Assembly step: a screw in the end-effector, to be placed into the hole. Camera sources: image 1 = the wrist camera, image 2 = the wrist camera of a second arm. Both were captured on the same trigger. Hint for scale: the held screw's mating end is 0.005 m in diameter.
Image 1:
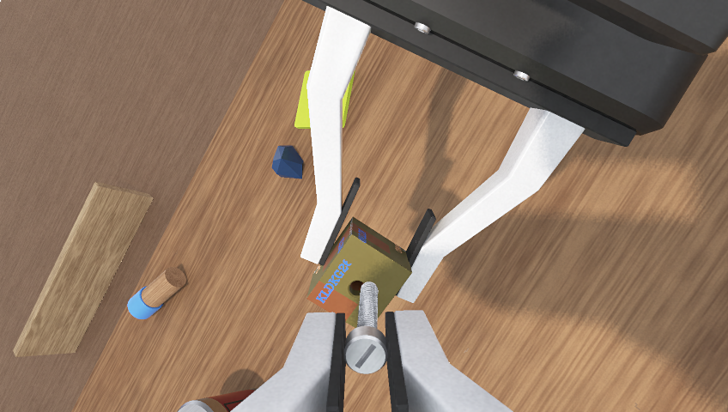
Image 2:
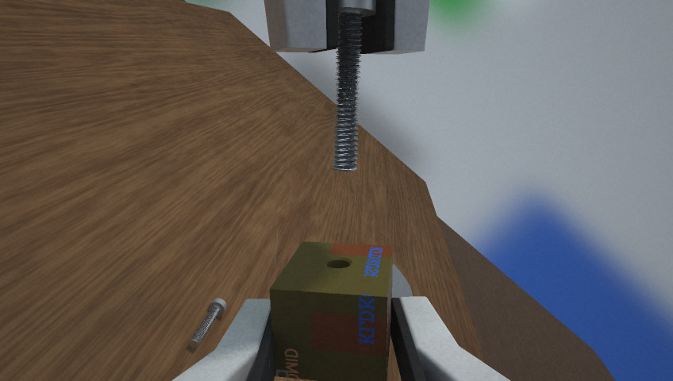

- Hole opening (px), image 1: [357, 288]
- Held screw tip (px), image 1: [369, 289]
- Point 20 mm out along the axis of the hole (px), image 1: [357, 317]
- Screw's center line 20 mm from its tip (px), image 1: [367, 324]
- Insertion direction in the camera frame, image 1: [-0.01, -0.26, 0.97]
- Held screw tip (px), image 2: [344, 169]
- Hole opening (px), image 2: [338, 262]
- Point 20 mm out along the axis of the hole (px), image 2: [337, 182]
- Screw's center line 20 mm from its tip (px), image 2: [348, 65]
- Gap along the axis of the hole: 25.5 mm
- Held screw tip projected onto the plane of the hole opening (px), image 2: [346, 285]
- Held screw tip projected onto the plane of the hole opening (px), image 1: [367, 257]
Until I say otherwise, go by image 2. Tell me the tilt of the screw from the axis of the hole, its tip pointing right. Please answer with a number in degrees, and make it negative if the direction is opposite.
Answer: -3
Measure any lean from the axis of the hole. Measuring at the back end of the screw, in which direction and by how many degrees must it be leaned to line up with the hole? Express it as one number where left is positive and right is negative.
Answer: +3°
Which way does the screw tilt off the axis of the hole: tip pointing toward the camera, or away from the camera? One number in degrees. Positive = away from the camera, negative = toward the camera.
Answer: -1
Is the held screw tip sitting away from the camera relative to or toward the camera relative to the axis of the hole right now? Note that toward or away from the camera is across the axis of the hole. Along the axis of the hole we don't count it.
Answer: Toward
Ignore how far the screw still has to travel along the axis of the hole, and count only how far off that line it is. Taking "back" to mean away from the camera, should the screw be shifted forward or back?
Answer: back
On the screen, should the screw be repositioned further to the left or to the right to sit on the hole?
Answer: It should be repositioned further to the left.
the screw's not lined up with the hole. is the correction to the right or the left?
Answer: to the left
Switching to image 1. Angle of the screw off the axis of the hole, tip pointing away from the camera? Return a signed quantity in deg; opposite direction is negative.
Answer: 0
